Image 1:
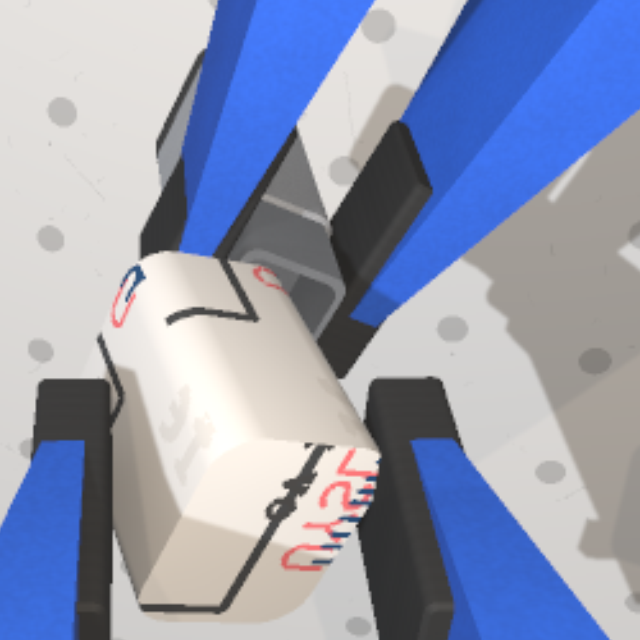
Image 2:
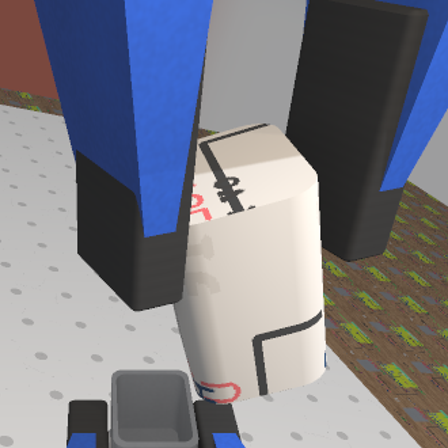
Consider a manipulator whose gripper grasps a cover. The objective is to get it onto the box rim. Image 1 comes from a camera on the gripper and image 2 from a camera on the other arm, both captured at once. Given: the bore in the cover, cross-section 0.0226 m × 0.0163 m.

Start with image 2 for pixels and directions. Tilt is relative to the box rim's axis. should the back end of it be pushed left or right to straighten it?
right
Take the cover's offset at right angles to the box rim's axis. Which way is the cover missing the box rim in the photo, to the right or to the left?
It's missing it to the right.
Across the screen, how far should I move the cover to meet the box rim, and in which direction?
15.0 mm to the left
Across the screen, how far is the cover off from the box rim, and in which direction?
15.0 mm to the right
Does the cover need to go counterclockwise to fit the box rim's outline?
No
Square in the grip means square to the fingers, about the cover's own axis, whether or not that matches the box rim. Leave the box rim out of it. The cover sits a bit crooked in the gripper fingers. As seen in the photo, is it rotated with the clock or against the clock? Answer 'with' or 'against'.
with
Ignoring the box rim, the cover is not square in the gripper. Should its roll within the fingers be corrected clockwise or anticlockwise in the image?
Anticlockwise
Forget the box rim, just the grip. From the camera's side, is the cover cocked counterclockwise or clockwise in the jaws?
clockwise
